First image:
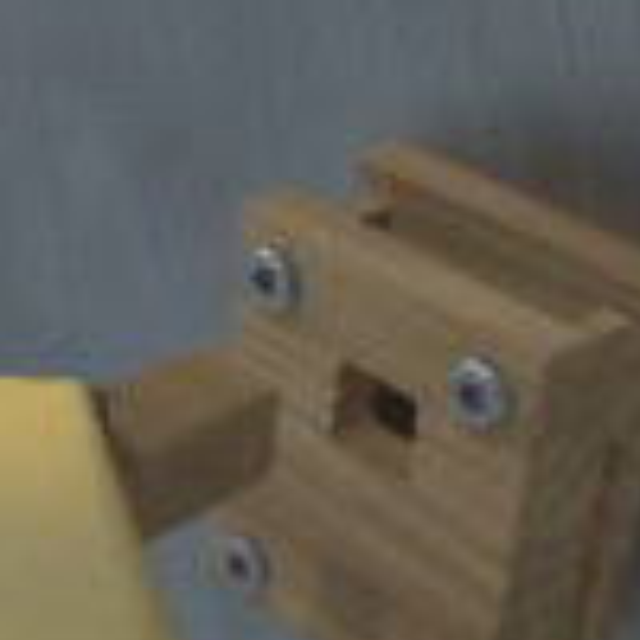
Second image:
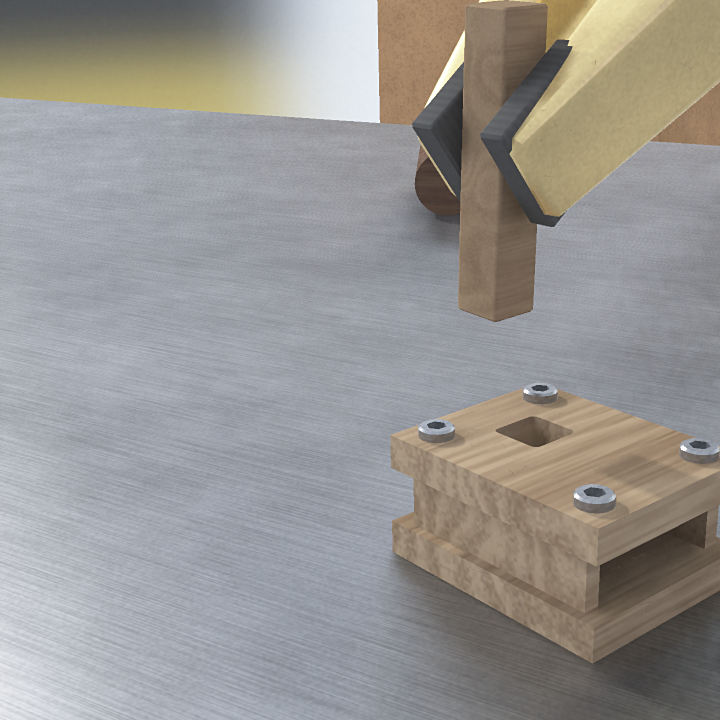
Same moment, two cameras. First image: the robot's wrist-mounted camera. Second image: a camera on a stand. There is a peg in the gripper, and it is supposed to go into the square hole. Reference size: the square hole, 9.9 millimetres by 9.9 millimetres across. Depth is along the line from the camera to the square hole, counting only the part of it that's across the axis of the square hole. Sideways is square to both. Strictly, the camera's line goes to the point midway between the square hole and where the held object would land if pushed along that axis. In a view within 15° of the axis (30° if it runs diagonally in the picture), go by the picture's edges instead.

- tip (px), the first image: (238, 407)
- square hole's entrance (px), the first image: (373, 423)
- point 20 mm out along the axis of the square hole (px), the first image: (213, 507)
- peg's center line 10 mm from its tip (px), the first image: (146, 454)
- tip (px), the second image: (495, 310)
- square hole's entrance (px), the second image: (534, 431)
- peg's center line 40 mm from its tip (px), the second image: (504, 69)
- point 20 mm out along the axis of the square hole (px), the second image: (537, 317)
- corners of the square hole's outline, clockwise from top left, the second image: (492, 430), (533, 415), (577, 431), (536, 448)
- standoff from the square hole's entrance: 19 mm
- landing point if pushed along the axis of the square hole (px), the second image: (494, 412)
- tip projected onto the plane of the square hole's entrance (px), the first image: (391, 331)

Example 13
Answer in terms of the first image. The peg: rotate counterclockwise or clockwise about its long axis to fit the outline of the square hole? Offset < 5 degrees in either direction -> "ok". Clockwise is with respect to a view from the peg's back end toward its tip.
ok

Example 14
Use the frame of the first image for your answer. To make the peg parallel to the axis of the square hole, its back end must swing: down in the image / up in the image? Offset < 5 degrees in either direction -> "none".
none

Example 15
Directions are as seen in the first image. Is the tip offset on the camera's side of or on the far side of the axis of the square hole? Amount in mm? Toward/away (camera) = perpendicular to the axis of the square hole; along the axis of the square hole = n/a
camera's side, 8 mm

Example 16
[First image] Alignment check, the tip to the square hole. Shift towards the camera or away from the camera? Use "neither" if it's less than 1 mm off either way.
away

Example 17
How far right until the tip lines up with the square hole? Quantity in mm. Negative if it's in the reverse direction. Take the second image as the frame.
+7

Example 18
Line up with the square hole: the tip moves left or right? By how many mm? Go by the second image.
right, 7 mm
